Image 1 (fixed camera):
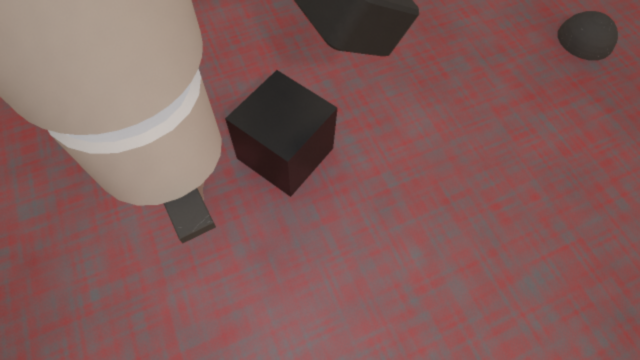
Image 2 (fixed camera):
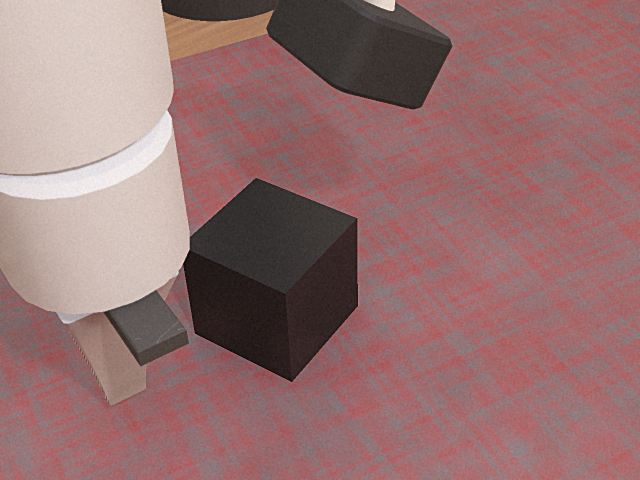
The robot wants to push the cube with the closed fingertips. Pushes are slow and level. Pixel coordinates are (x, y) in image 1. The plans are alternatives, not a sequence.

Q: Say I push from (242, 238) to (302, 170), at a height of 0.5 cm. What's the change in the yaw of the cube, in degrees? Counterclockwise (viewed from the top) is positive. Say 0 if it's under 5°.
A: 40

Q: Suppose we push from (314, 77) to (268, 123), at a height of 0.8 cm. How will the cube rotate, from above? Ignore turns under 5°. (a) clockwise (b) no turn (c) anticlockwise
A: c

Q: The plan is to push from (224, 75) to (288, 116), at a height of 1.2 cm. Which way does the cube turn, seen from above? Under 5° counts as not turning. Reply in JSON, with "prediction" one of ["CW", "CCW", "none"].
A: {"prediction": "CW"}
